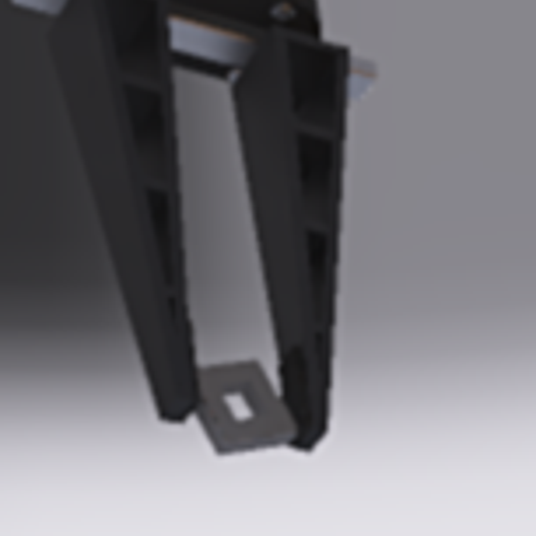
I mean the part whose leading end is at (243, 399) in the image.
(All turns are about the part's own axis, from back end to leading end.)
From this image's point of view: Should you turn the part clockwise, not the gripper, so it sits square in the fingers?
yes
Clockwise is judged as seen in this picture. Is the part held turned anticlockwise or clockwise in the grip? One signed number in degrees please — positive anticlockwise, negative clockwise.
+23
